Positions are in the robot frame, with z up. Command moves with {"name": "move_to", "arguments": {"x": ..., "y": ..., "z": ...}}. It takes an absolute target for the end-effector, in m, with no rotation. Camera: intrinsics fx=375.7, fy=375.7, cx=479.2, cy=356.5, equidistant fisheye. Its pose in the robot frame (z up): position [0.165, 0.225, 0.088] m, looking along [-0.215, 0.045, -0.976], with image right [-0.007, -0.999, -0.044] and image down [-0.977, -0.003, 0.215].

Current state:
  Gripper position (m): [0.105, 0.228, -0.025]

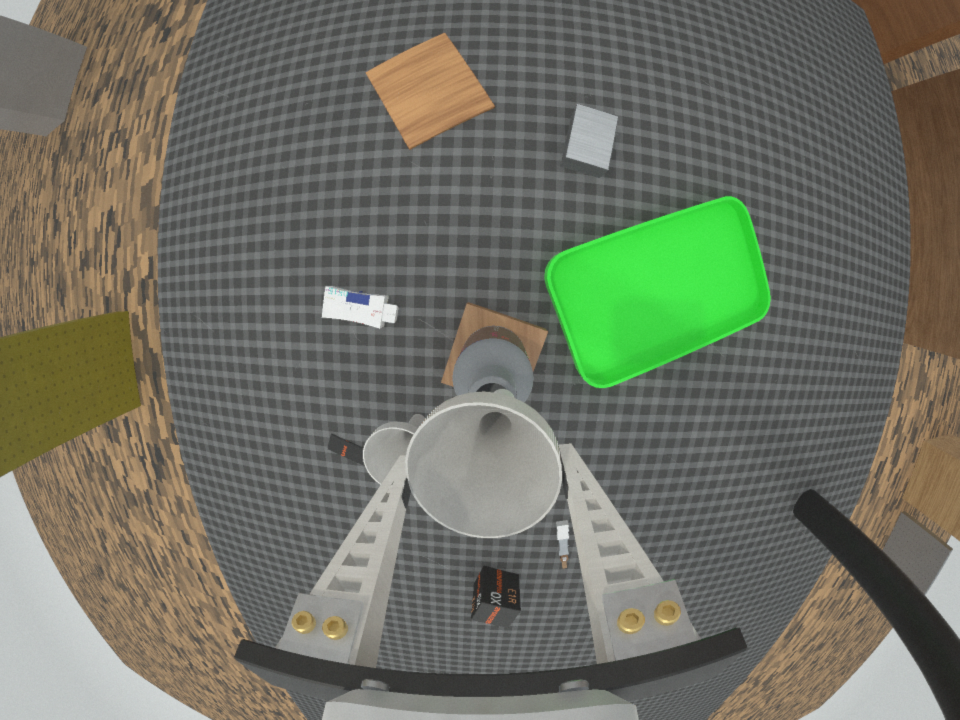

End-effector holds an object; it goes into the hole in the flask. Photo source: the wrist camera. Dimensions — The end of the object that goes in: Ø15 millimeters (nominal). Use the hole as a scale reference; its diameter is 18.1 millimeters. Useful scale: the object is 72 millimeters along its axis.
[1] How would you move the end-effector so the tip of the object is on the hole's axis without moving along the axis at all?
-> {"name": "move_to", "arguments": {"x": 0.104, "y": 0.233, "z": -0.025}}
